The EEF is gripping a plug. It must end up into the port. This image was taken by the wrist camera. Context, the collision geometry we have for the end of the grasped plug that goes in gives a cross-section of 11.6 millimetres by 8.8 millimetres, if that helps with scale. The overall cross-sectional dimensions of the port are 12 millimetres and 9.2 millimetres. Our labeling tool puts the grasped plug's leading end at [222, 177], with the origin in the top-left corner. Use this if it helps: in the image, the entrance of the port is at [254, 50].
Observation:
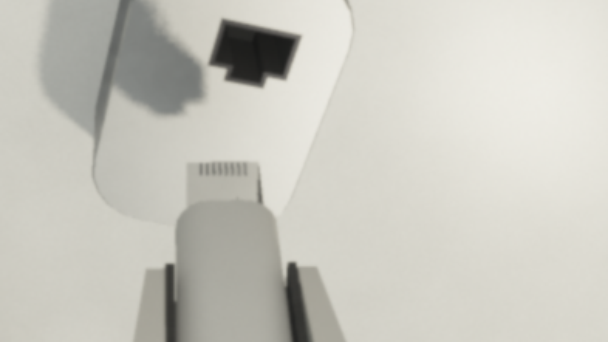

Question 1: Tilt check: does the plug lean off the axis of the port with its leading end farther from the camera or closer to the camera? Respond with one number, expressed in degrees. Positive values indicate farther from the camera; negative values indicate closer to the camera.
-0.4
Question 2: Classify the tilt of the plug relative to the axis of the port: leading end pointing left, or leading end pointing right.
Right
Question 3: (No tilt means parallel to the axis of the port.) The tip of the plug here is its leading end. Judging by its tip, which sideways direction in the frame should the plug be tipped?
Left
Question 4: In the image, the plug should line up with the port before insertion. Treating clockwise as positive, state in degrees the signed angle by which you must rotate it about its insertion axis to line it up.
+14.4°
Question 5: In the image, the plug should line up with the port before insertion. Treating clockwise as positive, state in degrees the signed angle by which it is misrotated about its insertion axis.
-14.4°
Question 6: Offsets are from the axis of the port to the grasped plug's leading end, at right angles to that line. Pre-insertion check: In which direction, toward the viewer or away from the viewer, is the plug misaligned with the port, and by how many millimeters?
Away from the viewer, 13.9 mm
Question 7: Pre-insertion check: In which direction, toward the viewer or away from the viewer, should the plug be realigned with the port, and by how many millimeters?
Toward the viewer, 13.9 mm
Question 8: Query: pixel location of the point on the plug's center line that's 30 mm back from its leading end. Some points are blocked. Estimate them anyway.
[230, 301]
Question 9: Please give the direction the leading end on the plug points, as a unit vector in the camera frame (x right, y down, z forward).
[0.02, -0.65, 0.76]
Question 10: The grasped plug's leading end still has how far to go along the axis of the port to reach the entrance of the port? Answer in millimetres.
14.4 mm
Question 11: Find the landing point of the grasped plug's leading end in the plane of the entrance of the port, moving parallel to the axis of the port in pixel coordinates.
[216, 130]
